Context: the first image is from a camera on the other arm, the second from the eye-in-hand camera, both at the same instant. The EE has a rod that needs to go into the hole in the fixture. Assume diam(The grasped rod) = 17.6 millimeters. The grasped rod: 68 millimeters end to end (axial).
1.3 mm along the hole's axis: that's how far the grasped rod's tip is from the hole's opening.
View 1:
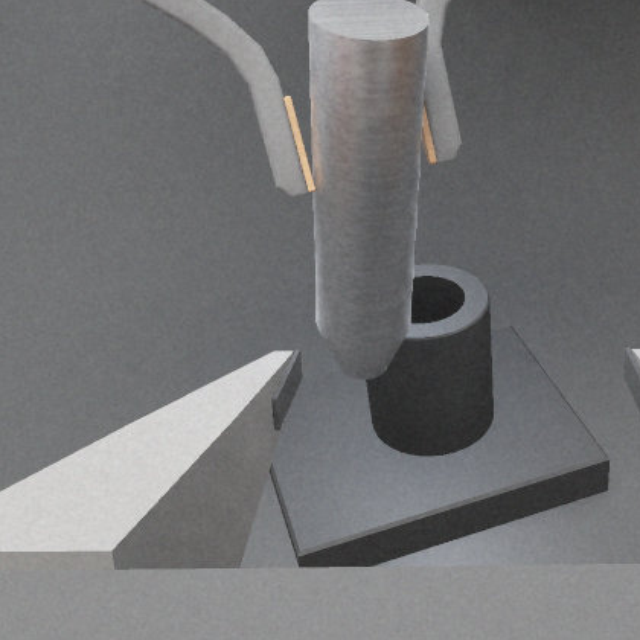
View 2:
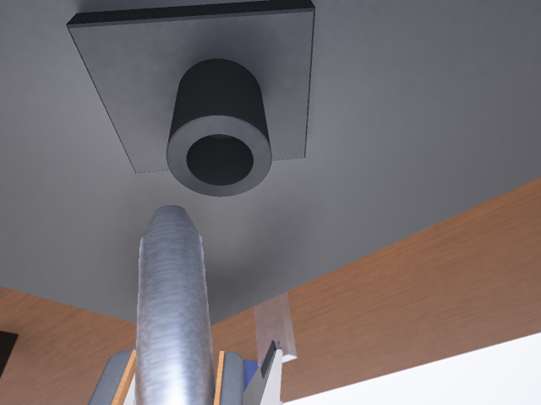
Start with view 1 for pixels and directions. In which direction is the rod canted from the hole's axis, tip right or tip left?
Left

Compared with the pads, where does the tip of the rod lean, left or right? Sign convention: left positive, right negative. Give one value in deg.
12

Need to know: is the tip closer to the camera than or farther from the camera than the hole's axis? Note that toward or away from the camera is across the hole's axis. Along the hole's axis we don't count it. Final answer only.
Closer

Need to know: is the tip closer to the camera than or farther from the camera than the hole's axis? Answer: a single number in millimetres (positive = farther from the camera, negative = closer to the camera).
-22.1

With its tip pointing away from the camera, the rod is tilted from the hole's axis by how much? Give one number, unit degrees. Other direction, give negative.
5

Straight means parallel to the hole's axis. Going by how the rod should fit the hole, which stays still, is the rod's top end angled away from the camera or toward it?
The top end is angled 5 degrees toward the camera.

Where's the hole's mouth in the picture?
[422, 299]

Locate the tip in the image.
[363, 362]

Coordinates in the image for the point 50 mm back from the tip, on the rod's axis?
[367, 129]

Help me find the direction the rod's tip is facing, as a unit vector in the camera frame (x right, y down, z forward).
[-0.10, 0.73, 0.67]

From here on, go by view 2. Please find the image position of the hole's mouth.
[220, 161]

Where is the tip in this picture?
[170, 214]

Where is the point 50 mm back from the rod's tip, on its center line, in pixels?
[176, 394]

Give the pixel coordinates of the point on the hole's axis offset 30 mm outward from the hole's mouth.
[220, 252]

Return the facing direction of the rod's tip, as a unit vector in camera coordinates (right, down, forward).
[-0.21, -0.79, 0.58]

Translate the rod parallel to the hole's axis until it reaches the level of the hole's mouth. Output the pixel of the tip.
[171, 211]

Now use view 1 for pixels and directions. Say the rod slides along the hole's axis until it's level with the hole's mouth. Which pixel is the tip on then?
[363, 368]
